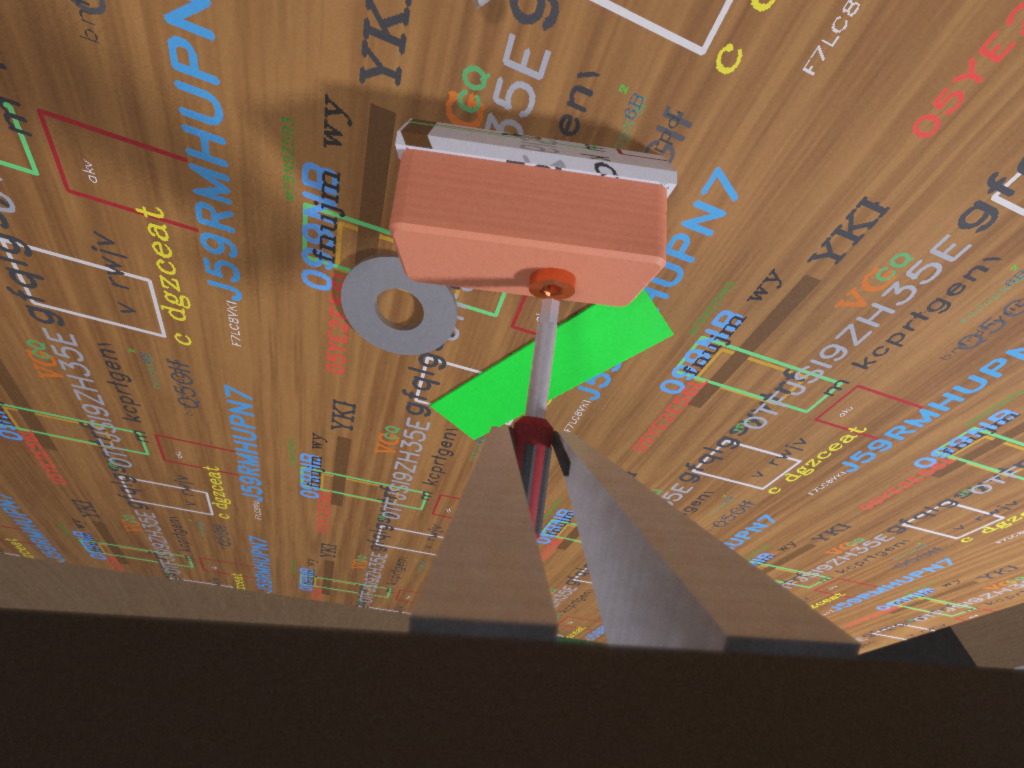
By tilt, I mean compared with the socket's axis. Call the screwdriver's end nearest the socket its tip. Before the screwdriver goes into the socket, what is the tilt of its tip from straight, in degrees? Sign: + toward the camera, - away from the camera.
+4°

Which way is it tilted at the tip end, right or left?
right

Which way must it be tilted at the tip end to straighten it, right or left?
left

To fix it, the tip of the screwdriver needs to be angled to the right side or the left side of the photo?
It needs to be angled to the left side.

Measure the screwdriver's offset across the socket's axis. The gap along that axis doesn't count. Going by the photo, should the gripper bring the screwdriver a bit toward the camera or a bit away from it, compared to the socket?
A bit toward the camera, 3 mm.

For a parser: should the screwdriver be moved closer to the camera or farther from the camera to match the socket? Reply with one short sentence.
It should be moved closer to the camera.

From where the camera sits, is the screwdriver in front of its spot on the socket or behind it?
behind
